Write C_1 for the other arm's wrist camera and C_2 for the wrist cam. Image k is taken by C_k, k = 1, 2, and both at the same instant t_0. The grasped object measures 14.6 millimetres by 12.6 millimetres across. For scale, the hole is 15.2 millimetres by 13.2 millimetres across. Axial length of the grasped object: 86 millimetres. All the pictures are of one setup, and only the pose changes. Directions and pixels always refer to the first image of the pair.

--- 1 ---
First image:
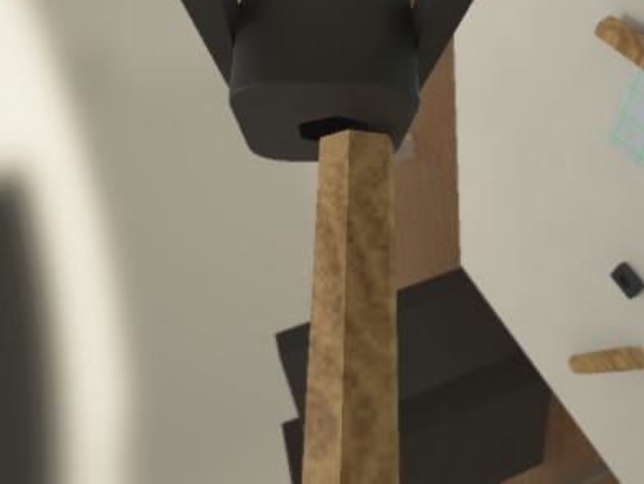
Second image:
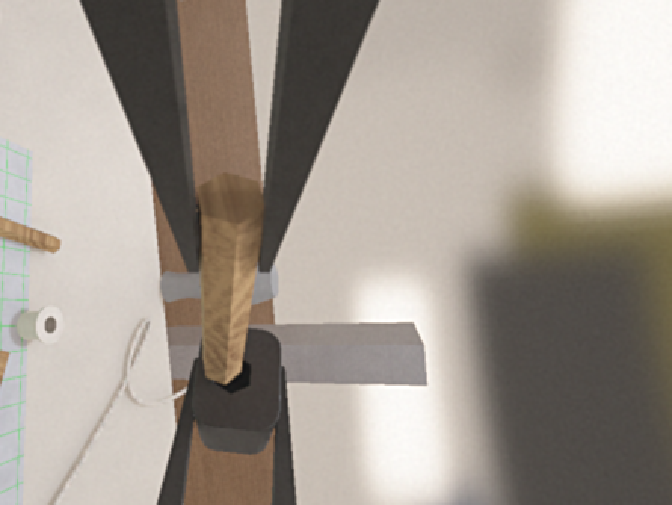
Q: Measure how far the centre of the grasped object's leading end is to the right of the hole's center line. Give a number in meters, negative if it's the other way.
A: 0.0041

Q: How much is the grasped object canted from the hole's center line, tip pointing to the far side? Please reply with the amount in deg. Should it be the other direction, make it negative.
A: -1

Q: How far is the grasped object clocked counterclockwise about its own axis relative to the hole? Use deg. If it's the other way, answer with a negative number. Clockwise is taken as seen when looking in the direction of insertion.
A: 16
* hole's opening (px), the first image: (335, 132)
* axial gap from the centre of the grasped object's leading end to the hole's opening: 0.0012 m

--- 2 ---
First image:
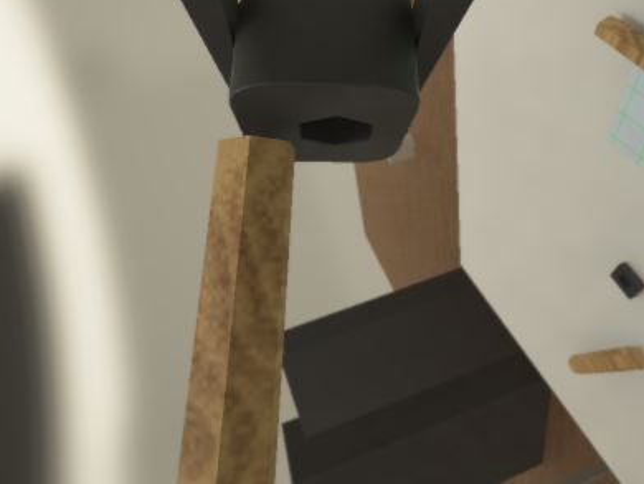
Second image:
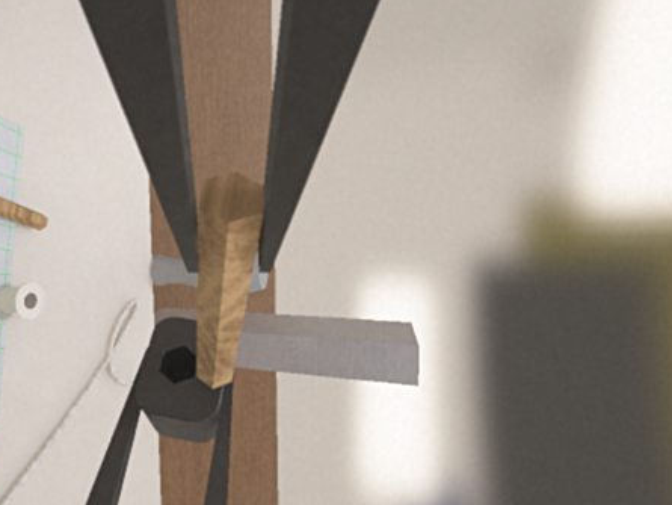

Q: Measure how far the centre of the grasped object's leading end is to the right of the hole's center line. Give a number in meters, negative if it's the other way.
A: -0.0141

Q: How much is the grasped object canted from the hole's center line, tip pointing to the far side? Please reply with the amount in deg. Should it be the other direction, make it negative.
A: -5

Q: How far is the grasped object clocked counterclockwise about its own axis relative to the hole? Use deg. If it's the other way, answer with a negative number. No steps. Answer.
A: 3
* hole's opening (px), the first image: (335, 132)
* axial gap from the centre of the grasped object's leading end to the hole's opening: 0.0030 m

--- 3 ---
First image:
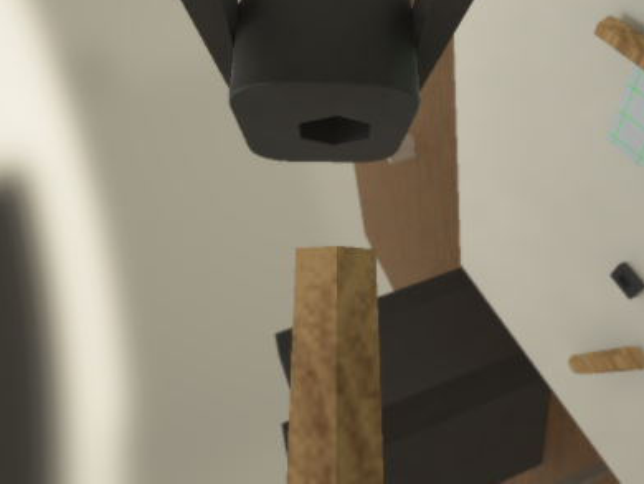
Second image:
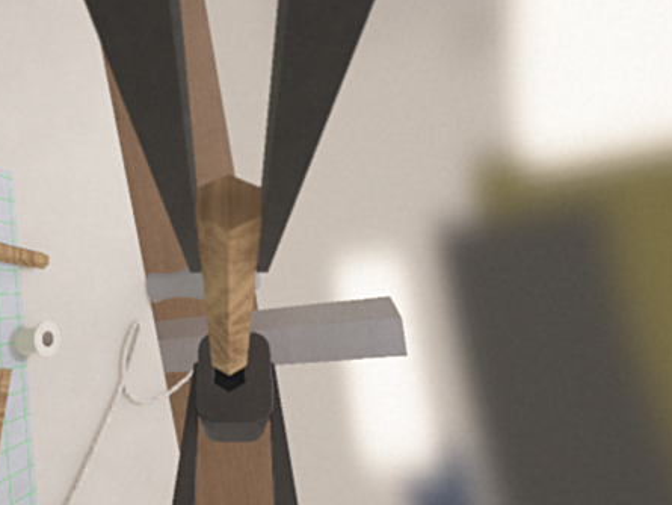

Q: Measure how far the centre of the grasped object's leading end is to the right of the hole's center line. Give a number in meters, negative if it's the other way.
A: 0.0000

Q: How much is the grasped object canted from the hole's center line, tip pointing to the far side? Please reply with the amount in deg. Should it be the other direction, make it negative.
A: 0

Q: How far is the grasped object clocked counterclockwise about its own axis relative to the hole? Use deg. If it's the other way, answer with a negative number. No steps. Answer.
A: 0
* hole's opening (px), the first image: (335, 132)
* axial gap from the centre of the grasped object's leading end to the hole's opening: 0.0211 m

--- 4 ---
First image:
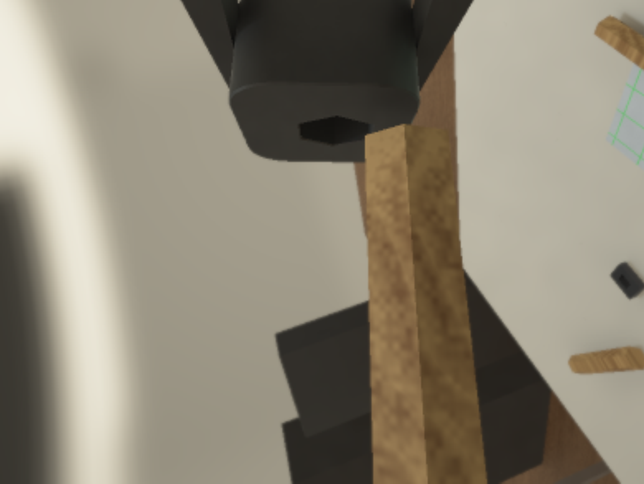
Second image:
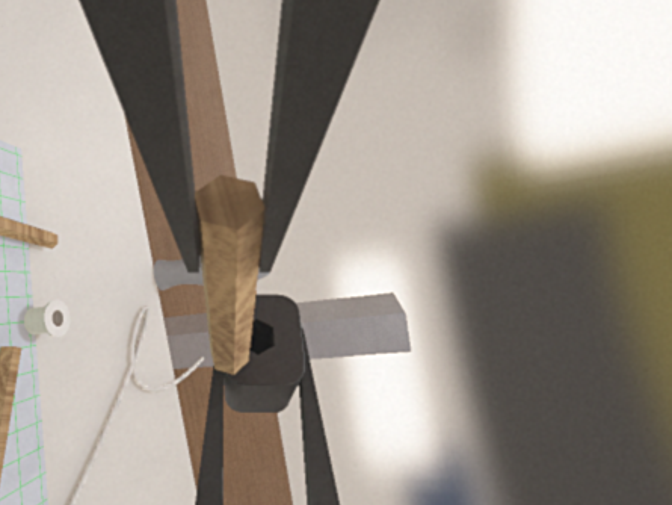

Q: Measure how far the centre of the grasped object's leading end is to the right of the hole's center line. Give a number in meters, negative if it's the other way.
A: 0.0122

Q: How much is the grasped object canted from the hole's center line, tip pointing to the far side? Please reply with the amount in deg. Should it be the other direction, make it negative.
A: 0

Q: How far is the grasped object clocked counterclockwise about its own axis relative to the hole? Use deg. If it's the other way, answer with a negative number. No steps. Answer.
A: 14
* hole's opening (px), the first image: (335, 132)
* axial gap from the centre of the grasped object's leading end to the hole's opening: 0.0051 m
